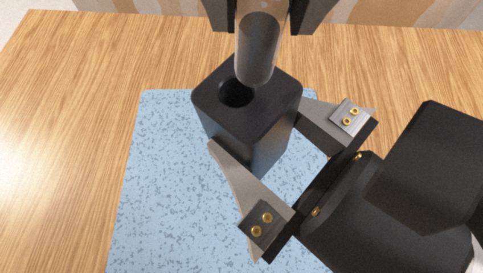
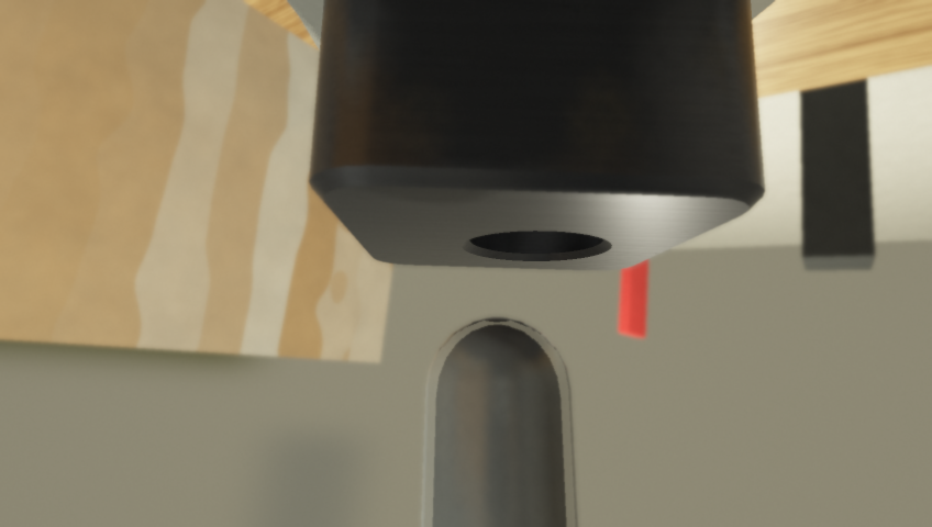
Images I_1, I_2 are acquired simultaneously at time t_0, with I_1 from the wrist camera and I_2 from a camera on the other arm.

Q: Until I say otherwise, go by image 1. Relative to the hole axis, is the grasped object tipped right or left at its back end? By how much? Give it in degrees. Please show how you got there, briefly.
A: Tip at (252, 77)
30 mm back along its center line: (259, 26)
If it were straight, that would be at (250, 18)
The difference has a component of 8.2 px right
At about 3.26 px/mm, that's 8.2 / 3.26 = 2.5 mm
Its back end leans asin(2.5 / 30) = 5° that way, so its tip points left
Final answer: 5° right

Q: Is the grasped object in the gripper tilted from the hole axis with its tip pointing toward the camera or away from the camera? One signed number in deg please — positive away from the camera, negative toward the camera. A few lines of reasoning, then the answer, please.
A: If it were straight, the grasped object would be seen about 36° from end-on
It's seen about 31° from end-on
Its back end leans 36 - 31 = 5° toward the camera, so its tip points away from the camera
Final answer: 5

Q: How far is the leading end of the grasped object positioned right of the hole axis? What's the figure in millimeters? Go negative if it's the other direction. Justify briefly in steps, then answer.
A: Tip at (252, 77), hole at (236, 91)
Gap along the axis ≈ 9.2 mm
Pushed straight in, it lands at (252, 90)
Its miss has a component of 16.0 px right
Scale that way ≈ 2.23 px/mm
Offset = 16.0 / 2.23 = 7.2 mm
Final answer: 7.2
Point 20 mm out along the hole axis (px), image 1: (232, 61)
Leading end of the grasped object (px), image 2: (497, 319)
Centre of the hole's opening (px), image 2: (535, 248)
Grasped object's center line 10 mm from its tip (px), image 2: (498, 415)
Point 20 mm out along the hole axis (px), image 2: (534, 417)
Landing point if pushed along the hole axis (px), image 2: (498, 237)

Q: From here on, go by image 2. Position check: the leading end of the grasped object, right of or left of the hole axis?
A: Left
